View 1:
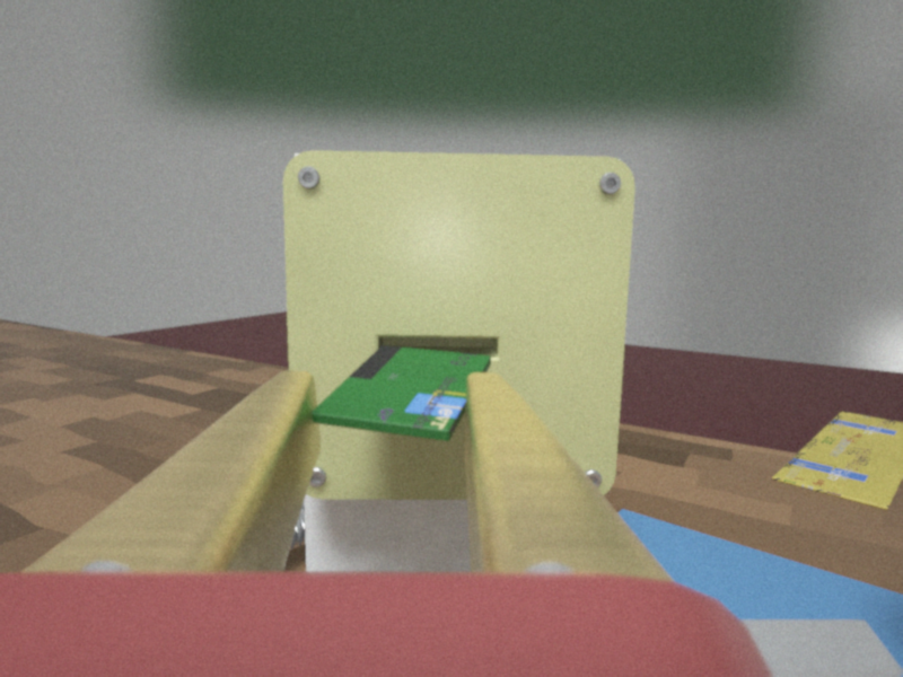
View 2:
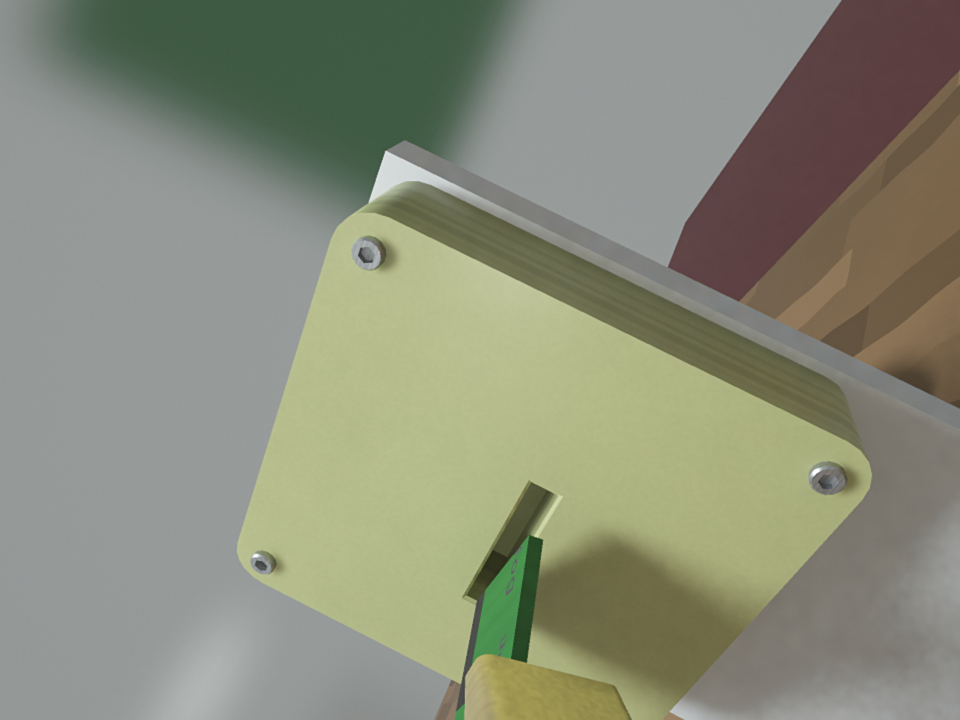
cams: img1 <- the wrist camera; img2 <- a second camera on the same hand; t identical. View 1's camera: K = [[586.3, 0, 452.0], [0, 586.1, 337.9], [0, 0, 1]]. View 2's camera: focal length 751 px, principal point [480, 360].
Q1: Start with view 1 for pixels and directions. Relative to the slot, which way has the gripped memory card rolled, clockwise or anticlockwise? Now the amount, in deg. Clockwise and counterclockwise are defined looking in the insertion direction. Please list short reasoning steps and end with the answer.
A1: Across its leading end, its midline runs from [382, 349] to [491, 360]
Matched to the slot, that would run from [382, 349] to [491, 360]
So it's rolled about 0°
Answer: 0 degrees
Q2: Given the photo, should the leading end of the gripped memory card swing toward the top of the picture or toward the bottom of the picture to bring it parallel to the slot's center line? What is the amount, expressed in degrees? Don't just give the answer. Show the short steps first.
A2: Leading end at [435, 354]
30 mm back along its center line: [382, 421]
If it were straight, that would be at [433, 391]
The difference has a component of 32.0 px toward the bottom of the picture
At about 5.91 px/mm, that's 32.0 / 5.91 = 5.4 mm
Its rear end leans asin(5.4 / 30) = 10° that way, so its leading end points toward the top of the picture
Answer: 10 degrees down
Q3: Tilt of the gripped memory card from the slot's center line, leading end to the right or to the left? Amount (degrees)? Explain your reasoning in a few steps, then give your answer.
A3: Leading end at [435, 354]
30 mm back along its center line: [382, 421]
If it were straight, that would be at [433, 391]
The difference has a component of 52.5 px to the left
At about 6.13 px/mm, that's 52.5 / 6.13 = 8.6 mm
Its rear end leans asin(8.6 / 30) = 17° that way, so its leading end points to the right
Answer: 17 degrees right
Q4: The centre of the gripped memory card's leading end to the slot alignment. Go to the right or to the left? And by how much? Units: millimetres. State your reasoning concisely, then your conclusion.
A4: Leading end at [435, 354], slot at [438, 347]
Gap along the axis ≈ 3.6 mm
Pushed straight in, it lands at [435, 351]
Its miss has a component of 2.6 px to the left
Scale that way ≈ 4.6 px/mm
Offset = 2.6 / 4.6 = 0.6 mm
Answer: 0.6 mm right
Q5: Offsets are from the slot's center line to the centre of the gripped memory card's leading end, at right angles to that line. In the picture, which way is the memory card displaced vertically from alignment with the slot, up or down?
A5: Down
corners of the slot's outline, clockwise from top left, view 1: [377, 336], [498, 338], [498, 358], [377, 356]
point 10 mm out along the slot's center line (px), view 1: [437, 356]
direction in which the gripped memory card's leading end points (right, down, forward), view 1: [0.27, -0.34, 0.90]
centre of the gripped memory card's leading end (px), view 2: [507, 571]
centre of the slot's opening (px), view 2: [509, 550]
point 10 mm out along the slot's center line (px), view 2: [493, 597]
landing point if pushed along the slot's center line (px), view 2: [512, 555]
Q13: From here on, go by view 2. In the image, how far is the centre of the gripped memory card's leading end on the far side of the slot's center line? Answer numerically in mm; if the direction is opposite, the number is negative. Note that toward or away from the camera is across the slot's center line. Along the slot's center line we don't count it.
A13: 0.7
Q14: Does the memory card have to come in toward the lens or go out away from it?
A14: in
